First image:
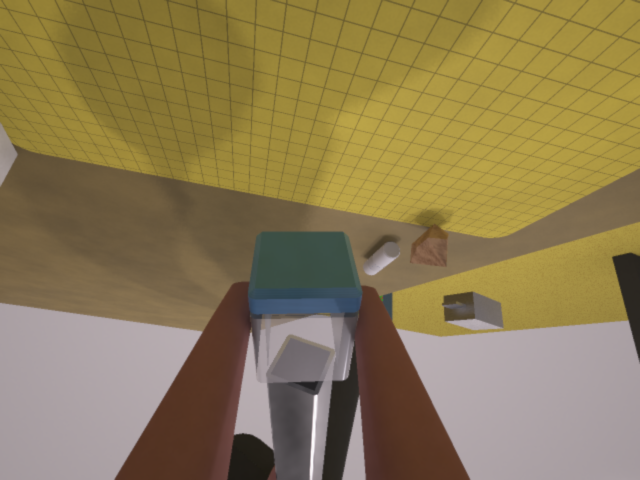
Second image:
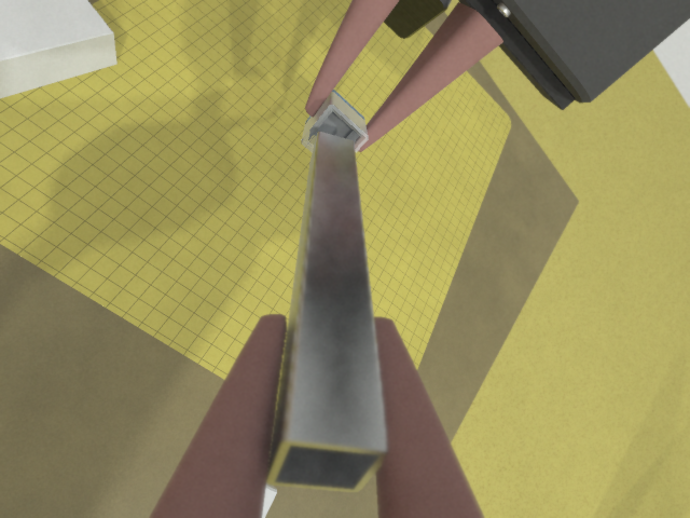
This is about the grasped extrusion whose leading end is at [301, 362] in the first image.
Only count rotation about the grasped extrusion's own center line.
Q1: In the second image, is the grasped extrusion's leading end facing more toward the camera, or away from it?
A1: away

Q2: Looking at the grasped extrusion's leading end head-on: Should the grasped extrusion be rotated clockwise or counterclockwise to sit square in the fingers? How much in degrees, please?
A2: clockwise, 13°
